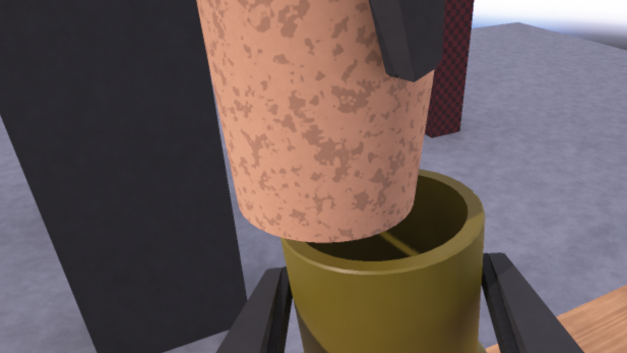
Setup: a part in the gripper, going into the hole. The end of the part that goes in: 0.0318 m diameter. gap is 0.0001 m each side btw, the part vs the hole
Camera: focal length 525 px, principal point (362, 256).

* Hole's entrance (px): (380, 211)
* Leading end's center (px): (326, 194)
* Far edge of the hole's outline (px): (373, 173)
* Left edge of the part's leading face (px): (239, 196)
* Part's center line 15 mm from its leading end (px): (324, 106)
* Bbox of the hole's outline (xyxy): [295, 172, 467, 261]
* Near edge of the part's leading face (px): (327, 242)
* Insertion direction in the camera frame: [0.08, 0.82, 0.57]
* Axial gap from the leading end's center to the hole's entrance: 7.8 mm
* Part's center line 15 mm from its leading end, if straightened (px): (314, 107)
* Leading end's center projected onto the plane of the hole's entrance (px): (332, 233)

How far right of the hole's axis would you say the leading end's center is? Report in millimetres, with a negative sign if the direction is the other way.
-9.1

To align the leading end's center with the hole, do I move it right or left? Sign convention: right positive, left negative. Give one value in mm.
9.1

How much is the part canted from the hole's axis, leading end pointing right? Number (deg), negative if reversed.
-6

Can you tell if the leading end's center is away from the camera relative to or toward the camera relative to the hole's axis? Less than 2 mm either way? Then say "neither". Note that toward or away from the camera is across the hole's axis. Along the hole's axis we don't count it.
Toward

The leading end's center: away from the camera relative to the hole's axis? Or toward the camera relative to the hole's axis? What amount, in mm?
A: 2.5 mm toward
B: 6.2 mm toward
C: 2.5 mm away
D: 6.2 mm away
B
